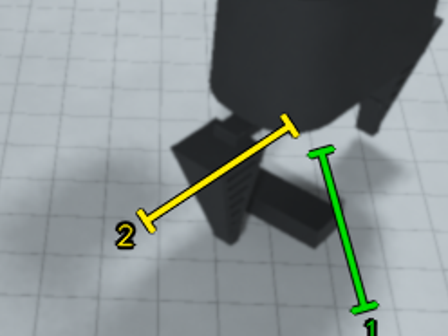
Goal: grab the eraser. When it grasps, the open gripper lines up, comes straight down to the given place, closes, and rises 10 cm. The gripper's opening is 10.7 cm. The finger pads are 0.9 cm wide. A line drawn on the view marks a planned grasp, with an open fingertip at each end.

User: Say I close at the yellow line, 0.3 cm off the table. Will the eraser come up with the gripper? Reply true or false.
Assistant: false
